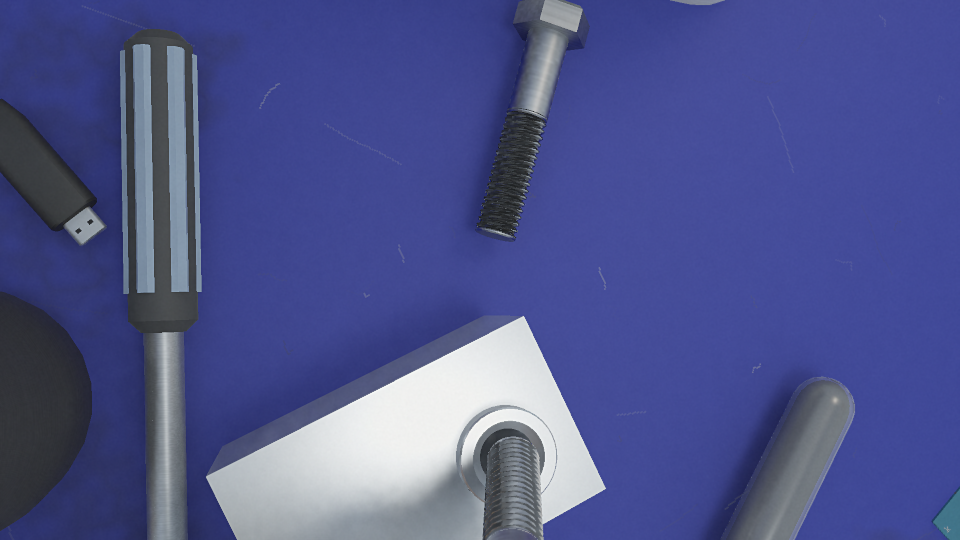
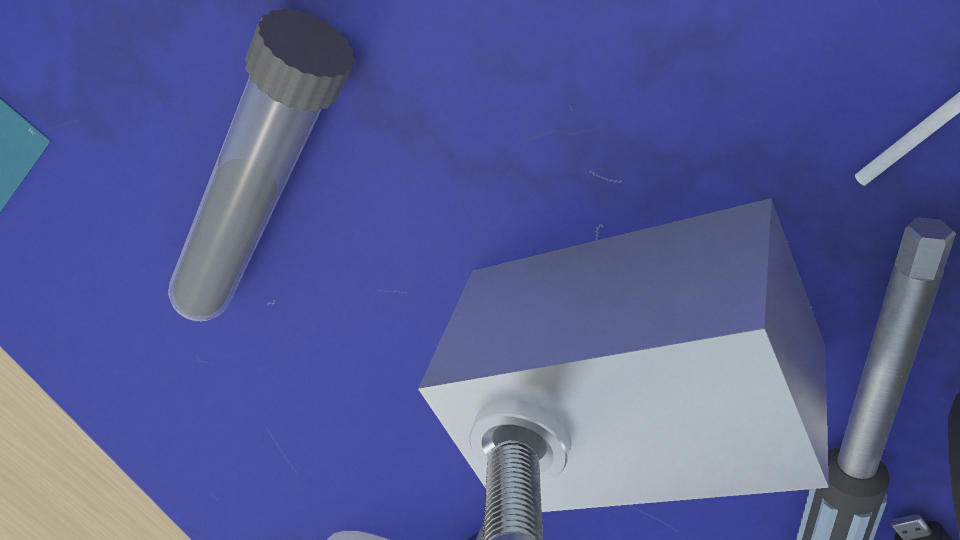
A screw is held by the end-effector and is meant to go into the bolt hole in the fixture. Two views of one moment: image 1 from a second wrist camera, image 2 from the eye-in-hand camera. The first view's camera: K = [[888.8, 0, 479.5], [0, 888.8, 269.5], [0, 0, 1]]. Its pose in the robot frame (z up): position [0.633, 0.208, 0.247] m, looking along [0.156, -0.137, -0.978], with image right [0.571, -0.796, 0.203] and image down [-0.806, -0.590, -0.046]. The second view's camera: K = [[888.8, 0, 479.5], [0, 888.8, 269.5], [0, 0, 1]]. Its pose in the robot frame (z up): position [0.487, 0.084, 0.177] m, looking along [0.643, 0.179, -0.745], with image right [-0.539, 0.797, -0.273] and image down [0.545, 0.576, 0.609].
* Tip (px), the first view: (513, 458)
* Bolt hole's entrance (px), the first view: (509, 457)
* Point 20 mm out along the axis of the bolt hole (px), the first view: (532, 473)
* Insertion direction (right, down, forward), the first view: [-0.20, 0.05, 0.98]
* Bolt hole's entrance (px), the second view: (517, 450)
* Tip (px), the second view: (513, 462)
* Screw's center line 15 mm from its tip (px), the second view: (513, 499)
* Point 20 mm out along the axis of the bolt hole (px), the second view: (494, 522)
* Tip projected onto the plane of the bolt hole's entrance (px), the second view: (516, 451)
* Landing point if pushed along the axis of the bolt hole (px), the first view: (509, 456)
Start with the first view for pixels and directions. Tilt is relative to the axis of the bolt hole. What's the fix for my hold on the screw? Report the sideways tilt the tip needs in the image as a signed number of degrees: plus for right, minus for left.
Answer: -13°
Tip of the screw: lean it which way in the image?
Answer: Left
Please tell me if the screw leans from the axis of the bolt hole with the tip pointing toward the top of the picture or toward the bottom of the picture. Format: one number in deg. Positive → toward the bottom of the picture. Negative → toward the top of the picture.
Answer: -21
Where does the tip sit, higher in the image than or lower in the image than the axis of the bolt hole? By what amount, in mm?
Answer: 0.3 mm higher
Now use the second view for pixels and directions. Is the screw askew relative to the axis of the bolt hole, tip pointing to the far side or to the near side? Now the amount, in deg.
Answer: 23° to the far side
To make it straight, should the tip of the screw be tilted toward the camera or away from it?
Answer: The tip should be tilted 23° toward the camera.
